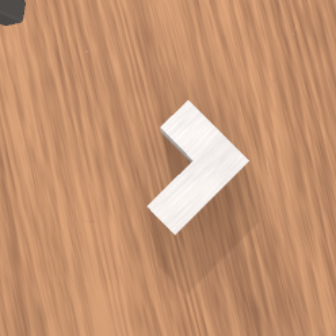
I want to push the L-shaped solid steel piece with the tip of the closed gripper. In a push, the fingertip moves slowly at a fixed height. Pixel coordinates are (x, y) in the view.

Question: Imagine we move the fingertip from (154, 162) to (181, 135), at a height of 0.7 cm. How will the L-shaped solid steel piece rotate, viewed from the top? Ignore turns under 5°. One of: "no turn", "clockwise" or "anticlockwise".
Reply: clockwise
